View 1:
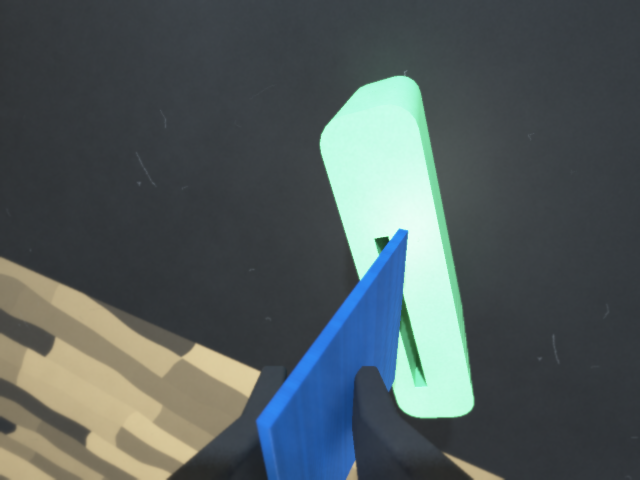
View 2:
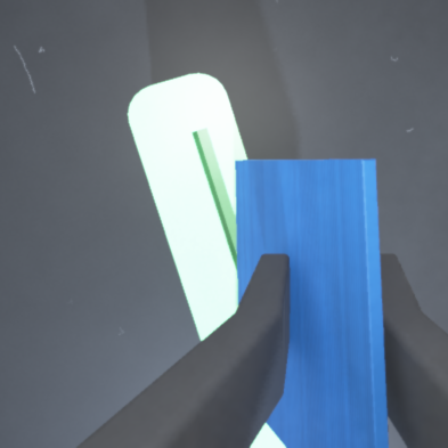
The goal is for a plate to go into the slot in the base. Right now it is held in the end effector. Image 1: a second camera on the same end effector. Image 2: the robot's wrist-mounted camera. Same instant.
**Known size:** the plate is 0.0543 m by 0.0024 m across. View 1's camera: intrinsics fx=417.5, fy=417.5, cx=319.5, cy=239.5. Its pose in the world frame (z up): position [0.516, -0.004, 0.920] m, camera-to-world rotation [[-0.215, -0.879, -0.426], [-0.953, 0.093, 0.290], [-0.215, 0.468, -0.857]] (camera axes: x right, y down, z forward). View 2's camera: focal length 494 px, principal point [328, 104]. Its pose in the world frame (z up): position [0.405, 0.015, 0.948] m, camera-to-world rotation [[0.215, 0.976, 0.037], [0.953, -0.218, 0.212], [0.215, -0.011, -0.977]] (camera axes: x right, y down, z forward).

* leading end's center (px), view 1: [396, 312]
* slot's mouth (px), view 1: [402, 319]
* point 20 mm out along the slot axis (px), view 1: [399, 368]
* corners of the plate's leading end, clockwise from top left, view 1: [399, 227], [408, 230], [395, 378], [387, 376]
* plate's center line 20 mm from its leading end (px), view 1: [367, 364]
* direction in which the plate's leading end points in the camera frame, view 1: [0.49, -0.49, 0.72]
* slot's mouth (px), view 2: [232, 233]
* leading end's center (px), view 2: [241, 272]
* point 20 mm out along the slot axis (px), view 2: [234, 255]
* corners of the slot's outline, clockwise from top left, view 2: [191, 132], [206, 127], [272, 331], [257, 337]
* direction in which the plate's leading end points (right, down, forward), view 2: [-0.49, 0.10, 0.87]
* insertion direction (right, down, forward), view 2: [-0.22, 0.01, 0.98]
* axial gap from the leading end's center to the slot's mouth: 7 mm
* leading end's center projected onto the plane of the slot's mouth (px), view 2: [240, 263]
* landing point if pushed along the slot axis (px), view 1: [398, 297]

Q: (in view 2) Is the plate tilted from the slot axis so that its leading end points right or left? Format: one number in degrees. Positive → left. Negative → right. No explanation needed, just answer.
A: 17.4

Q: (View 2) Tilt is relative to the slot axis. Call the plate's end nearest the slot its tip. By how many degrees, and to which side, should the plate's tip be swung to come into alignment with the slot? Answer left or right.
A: 17.4 degrees, right

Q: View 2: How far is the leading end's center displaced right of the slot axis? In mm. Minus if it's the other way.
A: 1

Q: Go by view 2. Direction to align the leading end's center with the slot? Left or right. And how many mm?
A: 1 mm left

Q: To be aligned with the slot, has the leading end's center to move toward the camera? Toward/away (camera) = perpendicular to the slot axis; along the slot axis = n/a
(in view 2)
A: yes

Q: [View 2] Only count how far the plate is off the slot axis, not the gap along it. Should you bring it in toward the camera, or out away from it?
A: In toward the camera

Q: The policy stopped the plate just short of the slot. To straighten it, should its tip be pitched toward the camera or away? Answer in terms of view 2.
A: Its tip should be pitched toward the camera.

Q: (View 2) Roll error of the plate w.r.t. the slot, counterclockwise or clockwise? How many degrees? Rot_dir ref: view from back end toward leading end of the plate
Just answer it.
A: 17.0 deg clockwise

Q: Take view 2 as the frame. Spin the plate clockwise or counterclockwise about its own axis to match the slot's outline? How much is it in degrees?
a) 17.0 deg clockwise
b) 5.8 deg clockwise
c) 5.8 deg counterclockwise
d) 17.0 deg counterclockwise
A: d

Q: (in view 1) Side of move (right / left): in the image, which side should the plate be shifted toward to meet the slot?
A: Right

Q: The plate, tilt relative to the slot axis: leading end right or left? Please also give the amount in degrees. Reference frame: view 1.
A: 17.0 deg right

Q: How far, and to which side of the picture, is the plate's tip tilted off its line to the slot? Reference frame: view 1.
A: 17.0° to the right
